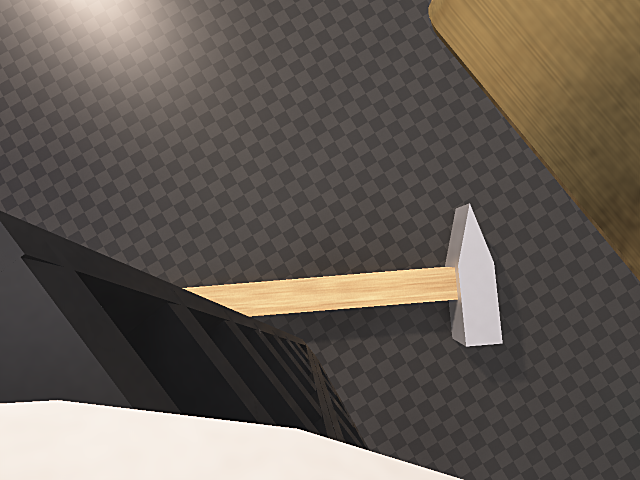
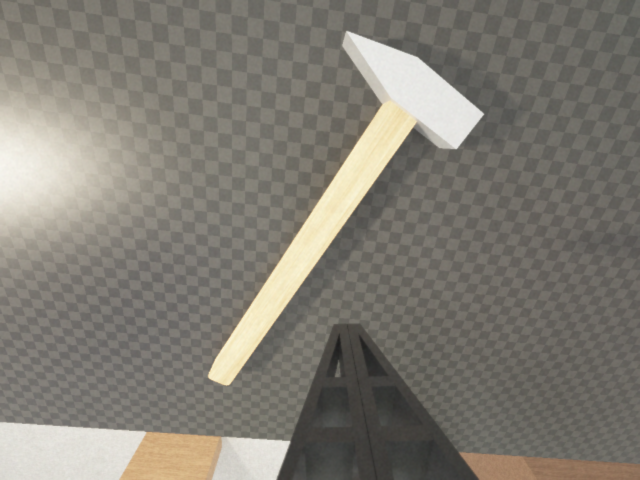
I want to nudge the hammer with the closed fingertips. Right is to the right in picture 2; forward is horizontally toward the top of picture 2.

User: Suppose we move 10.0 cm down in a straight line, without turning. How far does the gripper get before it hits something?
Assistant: About 7.7 cm
